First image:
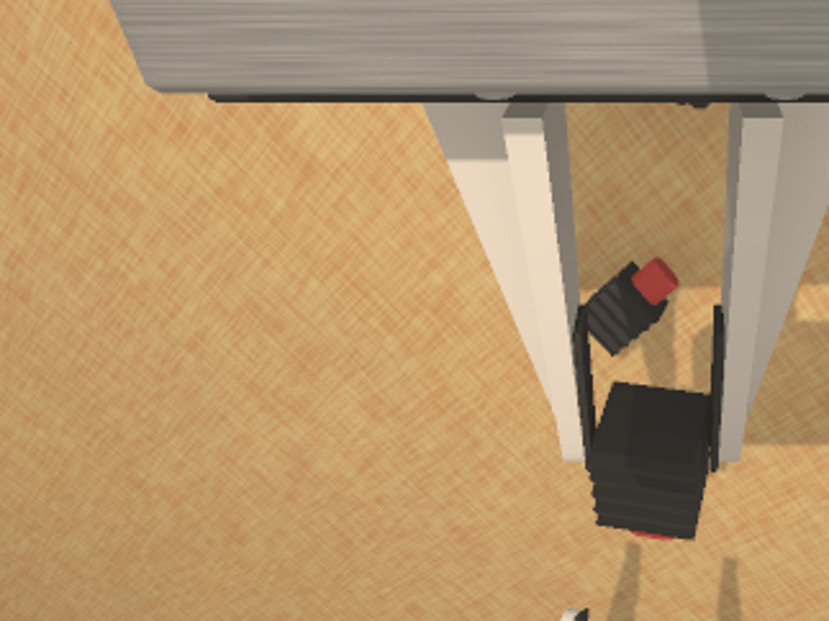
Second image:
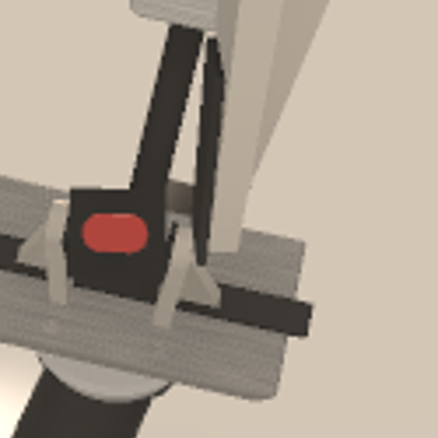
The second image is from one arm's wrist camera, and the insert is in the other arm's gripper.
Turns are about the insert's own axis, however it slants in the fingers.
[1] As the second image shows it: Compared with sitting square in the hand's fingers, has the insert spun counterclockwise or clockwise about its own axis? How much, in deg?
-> Counterclockwise, 11 degrees
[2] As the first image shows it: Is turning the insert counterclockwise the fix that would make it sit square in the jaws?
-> Yes
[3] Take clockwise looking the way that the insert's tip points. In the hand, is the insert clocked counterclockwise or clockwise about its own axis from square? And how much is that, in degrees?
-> Clockwise, 11 degrees
